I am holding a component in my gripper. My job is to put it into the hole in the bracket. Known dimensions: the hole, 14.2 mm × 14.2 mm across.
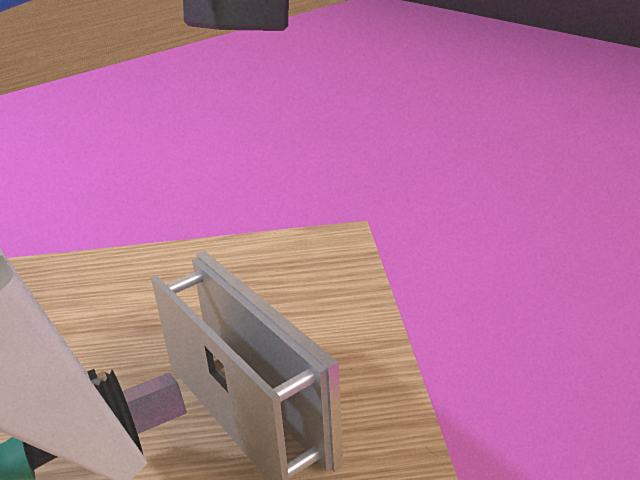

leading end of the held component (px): (178, 392)
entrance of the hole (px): (216, 369)
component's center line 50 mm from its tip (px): (37, 449)
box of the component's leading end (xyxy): [170, 373, 186, 412]
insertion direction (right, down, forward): [0.79, -0.36, 0.49]
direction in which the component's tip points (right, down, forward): [0.87, -0.30, 0.39]
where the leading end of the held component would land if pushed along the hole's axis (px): (214, 373)
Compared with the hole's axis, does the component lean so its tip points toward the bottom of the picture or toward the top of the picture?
down
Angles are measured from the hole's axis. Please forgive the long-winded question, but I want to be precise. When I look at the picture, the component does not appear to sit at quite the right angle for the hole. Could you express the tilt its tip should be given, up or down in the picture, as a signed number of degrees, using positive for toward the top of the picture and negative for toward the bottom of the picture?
+6°
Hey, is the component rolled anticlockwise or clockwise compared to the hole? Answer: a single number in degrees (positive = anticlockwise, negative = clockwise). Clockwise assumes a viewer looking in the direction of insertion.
21
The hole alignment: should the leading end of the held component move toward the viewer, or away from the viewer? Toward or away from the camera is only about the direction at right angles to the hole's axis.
toward
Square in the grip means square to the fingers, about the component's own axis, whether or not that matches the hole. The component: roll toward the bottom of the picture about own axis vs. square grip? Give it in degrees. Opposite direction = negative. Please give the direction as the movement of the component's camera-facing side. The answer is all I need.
-13
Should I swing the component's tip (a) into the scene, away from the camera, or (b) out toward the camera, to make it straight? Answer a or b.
a
